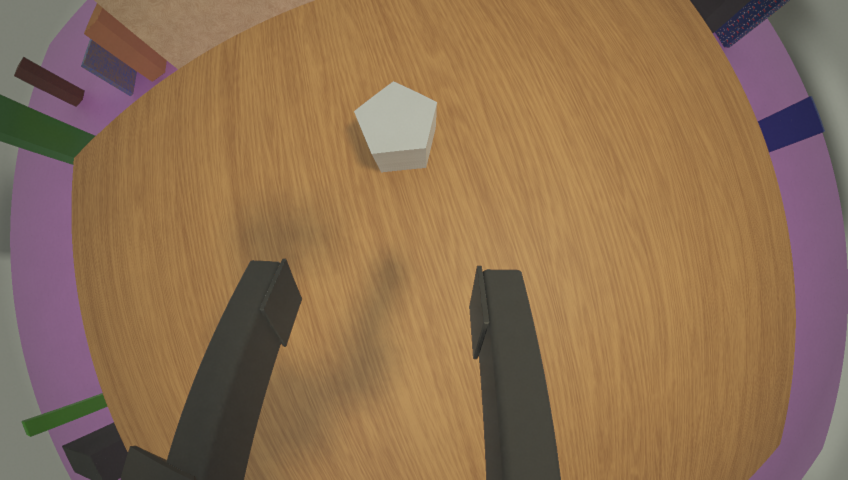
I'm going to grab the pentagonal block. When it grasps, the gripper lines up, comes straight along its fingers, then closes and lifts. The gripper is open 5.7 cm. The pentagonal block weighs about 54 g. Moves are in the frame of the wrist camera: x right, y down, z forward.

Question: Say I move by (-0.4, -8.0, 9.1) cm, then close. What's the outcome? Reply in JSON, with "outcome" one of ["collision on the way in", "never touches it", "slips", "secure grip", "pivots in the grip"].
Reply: {"outcome": "secure grip"}

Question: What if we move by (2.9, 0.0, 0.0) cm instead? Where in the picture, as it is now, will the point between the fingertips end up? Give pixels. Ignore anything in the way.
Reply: (472, 284)

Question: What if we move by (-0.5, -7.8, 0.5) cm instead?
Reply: (373, 62)
